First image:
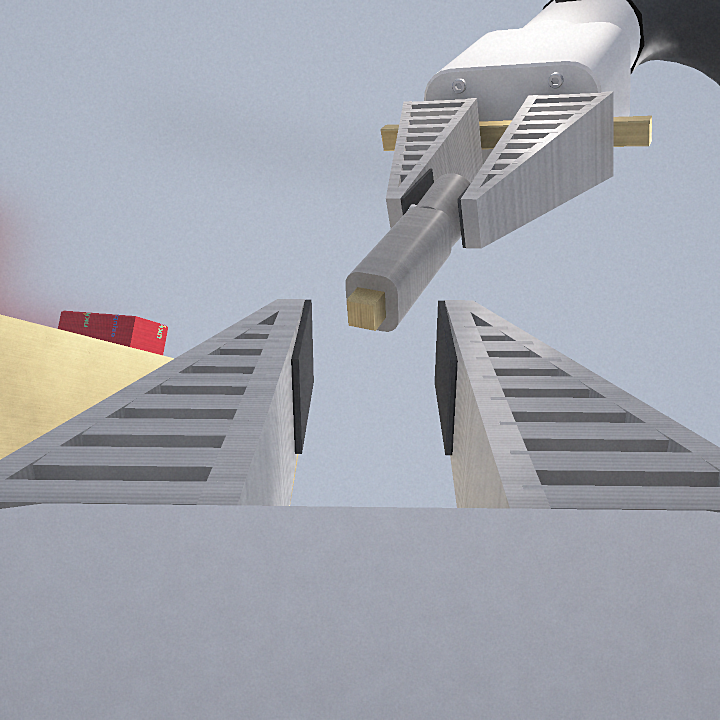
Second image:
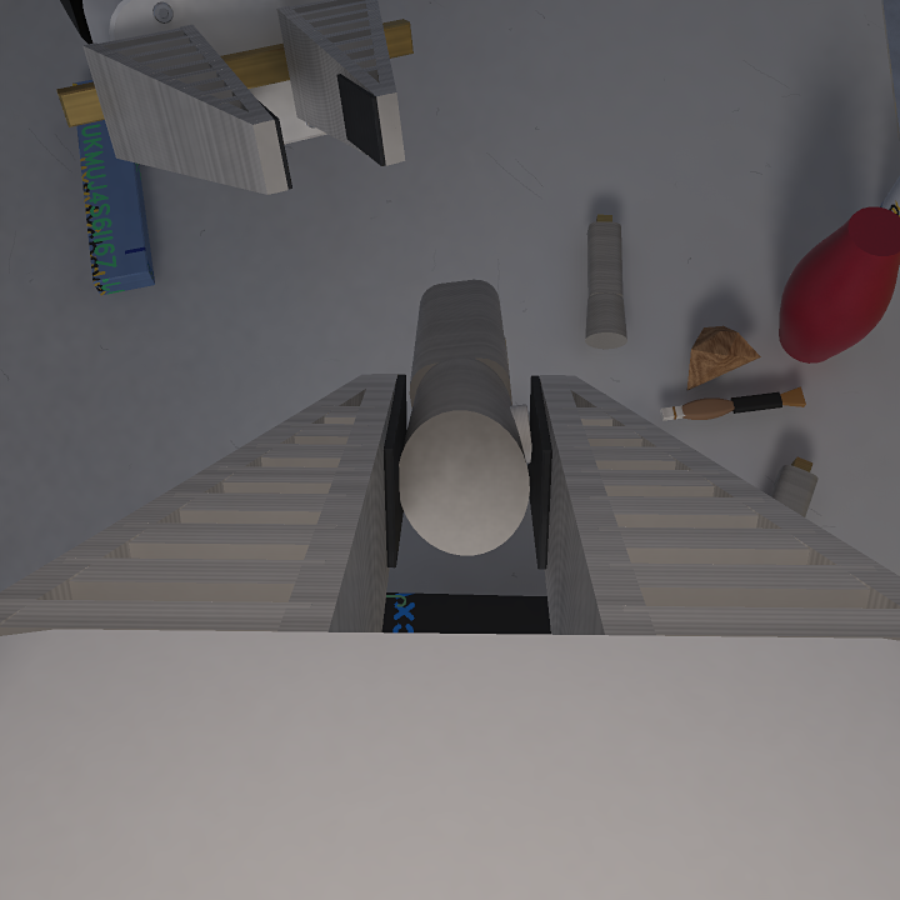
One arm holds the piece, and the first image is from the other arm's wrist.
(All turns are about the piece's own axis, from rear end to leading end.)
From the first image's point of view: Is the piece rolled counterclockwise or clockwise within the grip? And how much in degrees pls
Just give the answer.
7° clockwise
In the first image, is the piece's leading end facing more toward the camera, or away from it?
Toward
